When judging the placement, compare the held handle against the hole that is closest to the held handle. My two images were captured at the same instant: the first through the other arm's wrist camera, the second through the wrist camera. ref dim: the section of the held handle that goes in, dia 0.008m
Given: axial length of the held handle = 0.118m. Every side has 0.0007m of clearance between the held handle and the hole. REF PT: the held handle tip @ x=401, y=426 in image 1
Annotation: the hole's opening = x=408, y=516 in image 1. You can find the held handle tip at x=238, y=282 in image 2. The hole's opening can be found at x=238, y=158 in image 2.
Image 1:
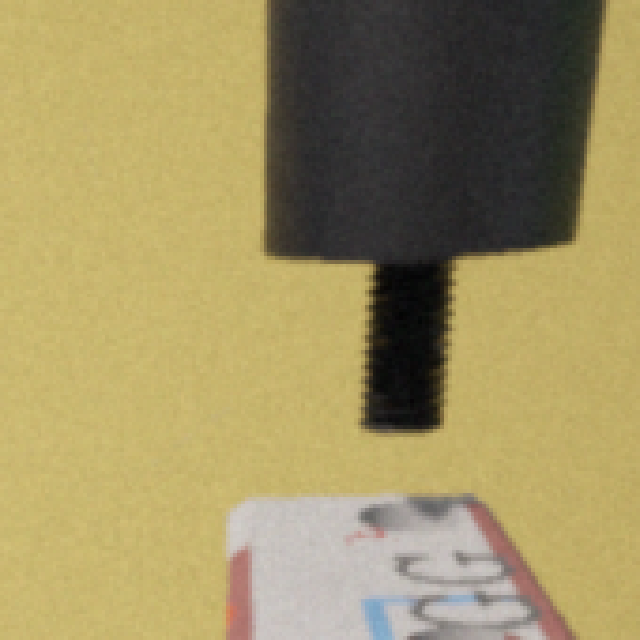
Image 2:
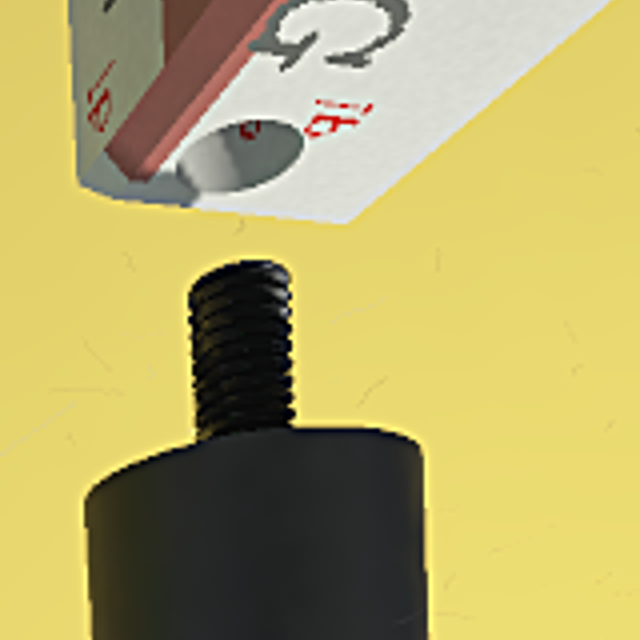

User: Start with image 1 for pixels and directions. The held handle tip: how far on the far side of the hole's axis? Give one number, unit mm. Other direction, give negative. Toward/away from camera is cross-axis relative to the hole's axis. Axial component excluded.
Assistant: 2.1
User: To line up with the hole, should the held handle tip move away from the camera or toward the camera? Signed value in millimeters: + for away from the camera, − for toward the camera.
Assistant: -2.1
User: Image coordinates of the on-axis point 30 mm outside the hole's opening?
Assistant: x=435, y=163
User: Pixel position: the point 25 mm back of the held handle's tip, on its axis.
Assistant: x=422, y=124
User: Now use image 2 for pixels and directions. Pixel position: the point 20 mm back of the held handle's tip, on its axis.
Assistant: x=249, y=541
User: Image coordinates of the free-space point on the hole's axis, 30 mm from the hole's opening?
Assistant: x=256, y=559
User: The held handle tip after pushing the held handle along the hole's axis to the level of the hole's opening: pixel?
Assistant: x=233, y=177
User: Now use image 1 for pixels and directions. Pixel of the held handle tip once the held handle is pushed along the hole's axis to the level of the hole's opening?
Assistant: x=395, y=509
